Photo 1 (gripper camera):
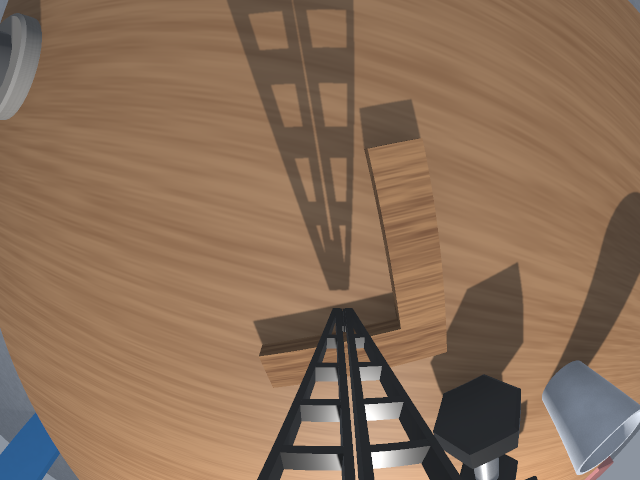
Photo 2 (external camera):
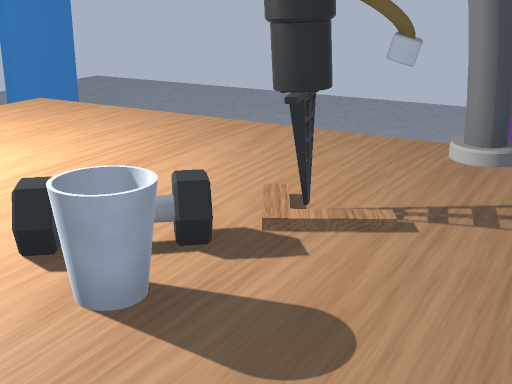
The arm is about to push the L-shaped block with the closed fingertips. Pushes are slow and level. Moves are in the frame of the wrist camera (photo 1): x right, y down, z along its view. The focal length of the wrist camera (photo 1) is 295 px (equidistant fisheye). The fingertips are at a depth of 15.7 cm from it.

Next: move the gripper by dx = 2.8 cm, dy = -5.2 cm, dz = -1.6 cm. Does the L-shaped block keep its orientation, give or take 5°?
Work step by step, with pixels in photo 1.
The push goes from [342, 311] to [400, 214].
In photo 1, it goes mostly up.
The center of mass is at [379, 303].
The push's line passes left of the center of mass.
Pushing up, left of the center of mass, turns it clockwise.
Answer: No.
